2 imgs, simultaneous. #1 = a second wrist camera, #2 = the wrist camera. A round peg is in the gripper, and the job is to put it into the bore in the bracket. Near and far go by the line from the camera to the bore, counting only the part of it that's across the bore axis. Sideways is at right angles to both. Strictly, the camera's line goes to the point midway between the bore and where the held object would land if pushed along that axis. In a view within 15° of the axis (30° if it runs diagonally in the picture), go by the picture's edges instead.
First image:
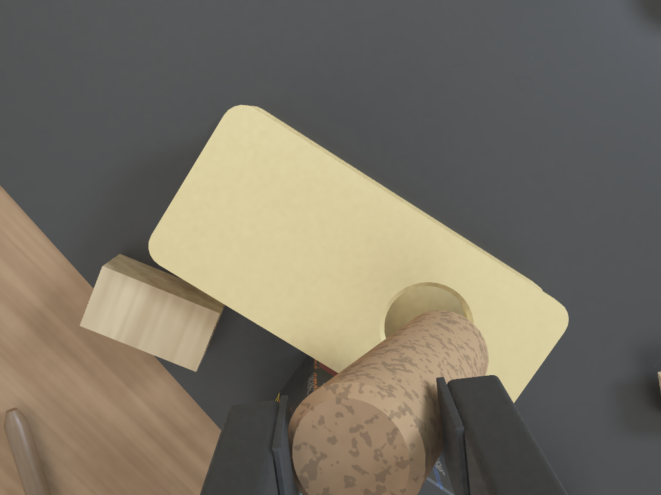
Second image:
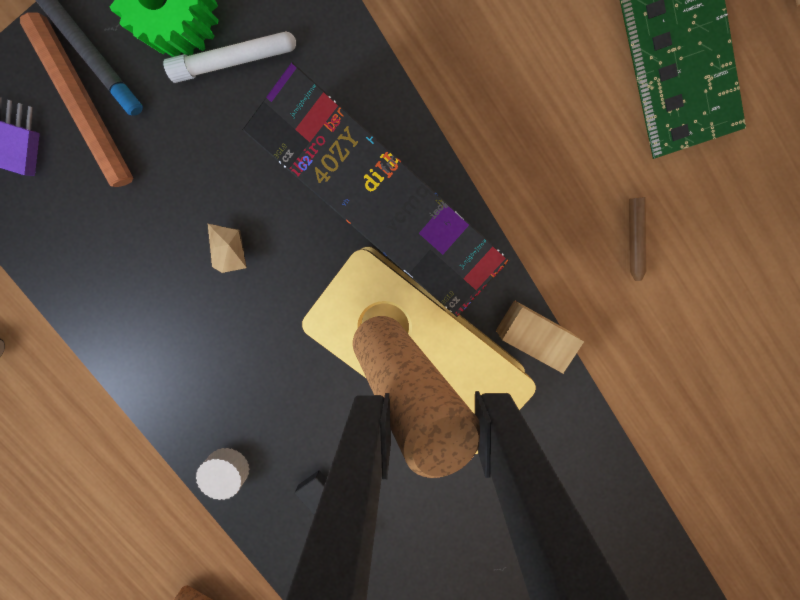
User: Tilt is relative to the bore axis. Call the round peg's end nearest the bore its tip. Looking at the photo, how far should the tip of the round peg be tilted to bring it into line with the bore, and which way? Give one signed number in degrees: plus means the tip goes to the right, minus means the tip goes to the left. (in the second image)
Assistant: 19.1°
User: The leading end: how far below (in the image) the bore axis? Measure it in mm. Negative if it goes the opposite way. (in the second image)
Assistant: -0.5
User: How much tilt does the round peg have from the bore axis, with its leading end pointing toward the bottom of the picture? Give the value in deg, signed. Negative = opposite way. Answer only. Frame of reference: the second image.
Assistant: -7.1
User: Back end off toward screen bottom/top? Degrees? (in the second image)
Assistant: Toward screen bottom, 7.1°
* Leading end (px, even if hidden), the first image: [443, 354]
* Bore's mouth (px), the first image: [426, 328]
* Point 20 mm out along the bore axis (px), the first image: [437, 350]
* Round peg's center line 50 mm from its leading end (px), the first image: [393, 409]
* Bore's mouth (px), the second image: [384, 328]
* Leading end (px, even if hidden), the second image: [378, 339]
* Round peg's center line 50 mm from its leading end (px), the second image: [414, 397]
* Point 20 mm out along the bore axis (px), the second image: [380, 339]
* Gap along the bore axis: 22.3 mm
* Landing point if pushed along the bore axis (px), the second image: [382, 327]
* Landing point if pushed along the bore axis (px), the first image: [430, 329]
